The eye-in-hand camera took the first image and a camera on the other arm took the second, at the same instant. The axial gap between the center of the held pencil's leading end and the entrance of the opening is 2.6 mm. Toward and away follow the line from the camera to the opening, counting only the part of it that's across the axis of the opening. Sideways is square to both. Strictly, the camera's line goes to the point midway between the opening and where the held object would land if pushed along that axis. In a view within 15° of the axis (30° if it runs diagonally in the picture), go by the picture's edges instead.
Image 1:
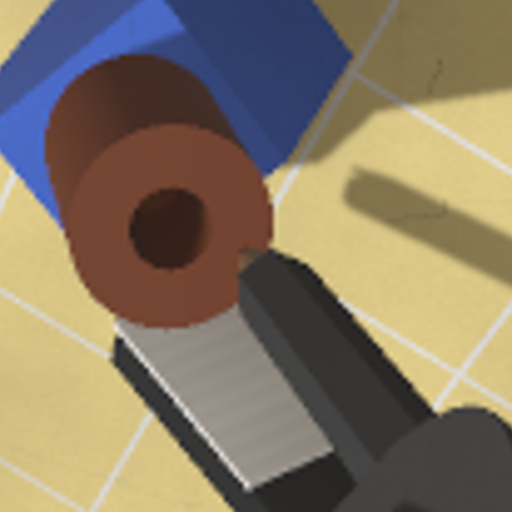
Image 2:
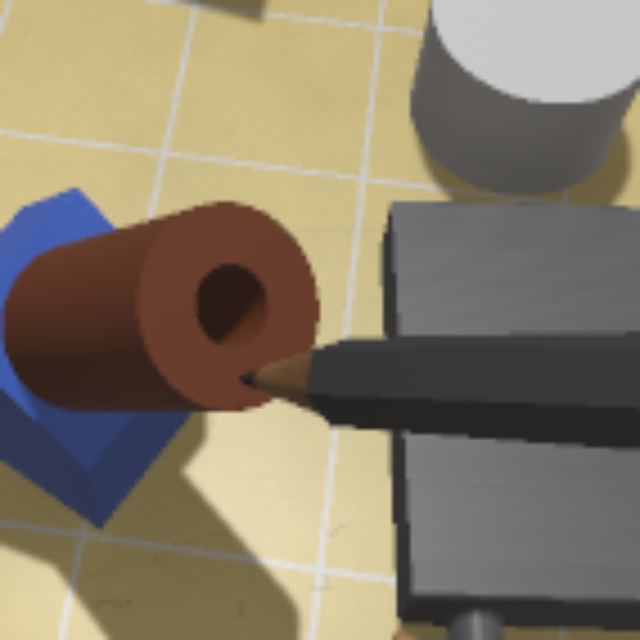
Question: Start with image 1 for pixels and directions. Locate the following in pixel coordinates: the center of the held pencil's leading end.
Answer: (244, 251)
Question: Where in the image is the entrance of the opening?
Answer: (171, 229)
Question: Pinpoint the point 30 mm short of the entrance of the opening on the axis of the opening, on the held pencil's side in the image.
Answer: (209, 316)
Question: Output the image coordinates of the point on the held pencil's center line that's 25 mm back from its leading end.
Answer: (295, 317)
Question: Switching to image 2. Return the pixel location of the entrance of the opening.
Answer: (232, 305)
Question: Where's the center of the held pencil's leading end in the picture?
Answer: (242, 379)
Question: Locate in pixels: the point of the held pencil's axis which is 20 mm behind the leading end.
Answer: (376, 382)
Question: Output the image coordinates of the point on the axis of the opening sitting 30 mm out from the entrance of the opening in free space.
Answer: (429, 278)
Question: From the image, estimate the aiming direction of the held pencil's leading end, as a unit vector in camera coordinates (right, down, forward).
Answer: [-0.54, 0.07, 0.84]
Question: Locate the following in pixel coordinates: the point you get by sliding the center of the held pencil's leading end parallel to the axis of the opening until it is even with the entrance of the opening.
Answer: (228, 379)
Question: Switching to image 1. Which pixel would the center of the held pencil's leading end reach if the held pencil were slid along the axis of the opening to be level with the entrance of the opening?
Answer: (240, 244)
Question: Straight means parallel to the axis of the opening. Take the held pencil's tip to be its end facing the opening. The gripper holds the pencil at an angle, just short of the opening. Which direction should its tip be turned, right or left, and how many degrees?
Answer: Right, 3 degrees
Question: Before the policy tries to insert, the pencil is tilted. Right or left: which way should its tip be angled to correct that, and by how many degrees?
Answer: Right, 3 degrees
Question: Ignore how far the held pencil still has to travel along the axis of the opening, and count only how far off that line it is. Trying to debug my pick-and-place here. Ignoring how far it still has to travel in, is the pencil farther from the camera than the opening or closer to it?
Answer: Farther
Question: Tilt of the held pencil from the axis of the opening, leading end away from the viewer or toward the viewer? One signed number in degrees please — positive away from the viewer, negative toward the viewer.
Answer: 0
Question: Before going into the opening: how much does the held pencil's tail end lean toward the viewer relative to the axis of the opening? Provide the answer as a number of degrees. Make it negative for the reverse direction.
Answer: 0
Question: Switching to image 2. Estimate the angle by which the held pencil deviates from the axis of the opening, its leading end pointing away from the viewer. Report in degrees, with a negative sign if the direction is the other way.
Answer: -2
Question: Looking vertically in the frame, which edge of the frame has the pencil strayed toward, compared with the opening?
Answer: The bottom edge
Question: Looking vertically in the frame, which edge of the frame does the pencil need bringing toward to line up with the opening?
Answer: The top edge
